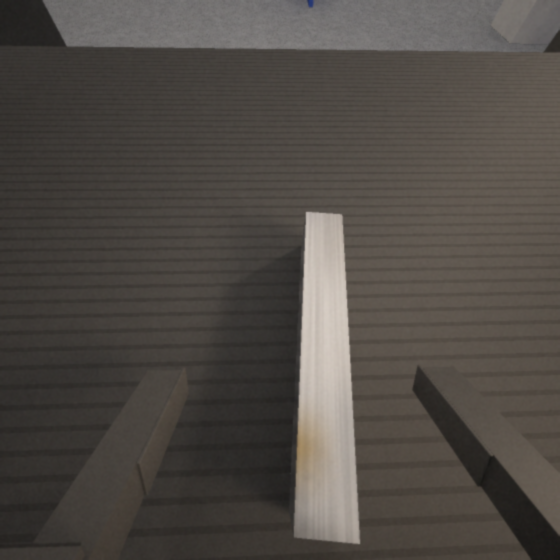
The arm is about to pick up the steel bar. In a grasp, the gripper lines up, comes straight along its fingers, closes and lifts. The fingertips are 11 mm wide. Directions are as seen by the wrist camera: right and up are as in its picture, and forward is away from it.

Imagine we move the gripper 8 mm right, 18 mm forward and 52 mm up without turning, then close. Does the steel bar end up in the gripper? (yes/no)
no

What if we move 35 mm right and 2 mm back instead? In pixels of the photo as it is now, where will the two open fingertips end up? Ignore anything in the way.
(287, 382) and (516, 379)

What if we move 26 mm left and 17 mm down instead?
(111, 430) and (340, 426)

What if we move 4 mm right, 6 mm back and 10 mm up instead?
(193, 355) and (434, 352)

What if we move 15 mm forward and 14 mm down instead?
(200, 400) and (395, 397)

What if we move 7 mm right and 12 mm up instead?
(208, 346) and (435, 344)
